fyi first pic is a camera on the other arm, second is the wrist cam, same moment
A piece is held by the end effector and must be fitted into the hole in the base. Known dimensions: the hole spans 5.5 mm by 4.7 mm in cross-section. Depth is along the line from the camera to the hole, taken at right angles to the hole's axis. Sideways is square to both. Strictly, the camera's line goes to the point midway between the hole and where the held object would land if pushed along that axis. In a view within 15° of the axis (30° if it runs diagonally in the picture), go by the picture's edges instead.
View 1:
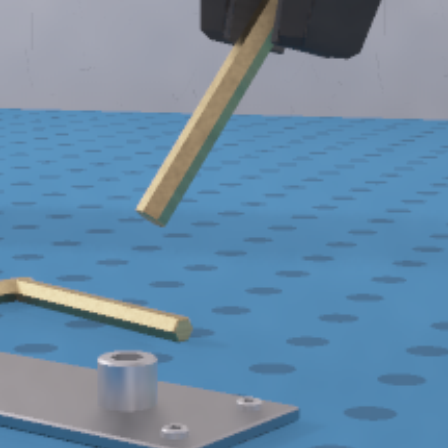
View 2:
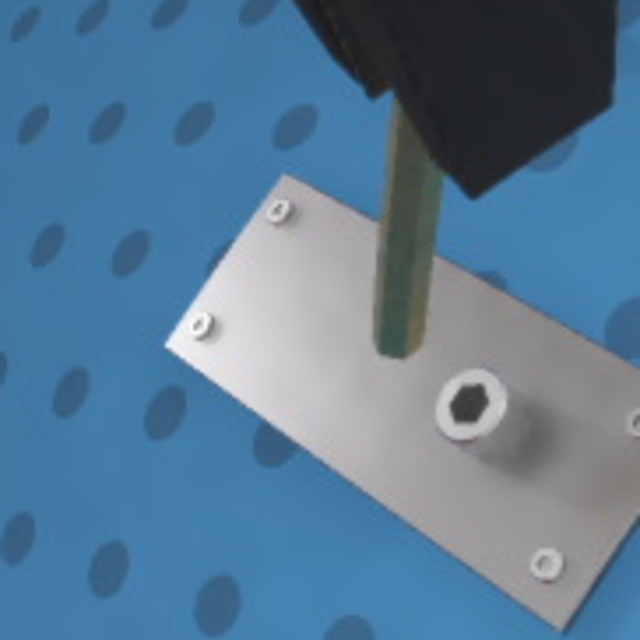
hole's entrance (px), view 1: (127, 356)
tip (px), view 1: (149, 219)
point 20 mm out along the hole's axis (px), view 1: (126, 227)
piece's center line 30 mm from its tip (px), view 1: (249, 52)
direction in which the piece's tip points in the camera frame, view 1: [-0.51, 0.84, -0.17]
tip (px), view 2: (397, 342)
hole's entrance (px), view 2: (468, 403)
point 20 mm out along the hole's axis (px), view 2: (377, 332)
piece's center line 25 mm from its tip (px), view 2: (417, 146)
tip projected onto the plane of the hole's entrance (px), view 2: (495, 420)
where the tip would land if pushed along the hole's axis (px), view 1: (149, 360)

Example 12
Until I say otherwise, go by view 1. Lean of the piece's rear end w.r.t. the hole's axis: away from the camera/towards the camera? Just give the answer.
away

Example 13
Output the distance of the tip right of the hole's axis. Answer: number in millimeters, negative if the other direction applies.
3

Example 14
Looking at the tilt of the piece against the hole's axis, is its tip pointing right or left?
left

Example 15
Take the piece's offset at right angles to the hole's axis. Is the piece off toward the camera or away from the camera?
toward the camera

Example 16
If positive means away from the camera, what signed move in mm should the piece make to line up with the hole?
+3 mm

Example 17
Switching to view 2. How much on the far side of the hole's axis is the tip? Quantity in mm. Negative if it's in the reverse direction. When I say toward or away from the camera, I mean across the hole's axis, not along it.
-4

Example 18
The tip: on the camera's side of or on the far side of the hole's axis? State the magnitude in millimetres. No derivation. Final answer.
camera's side, 4 mm
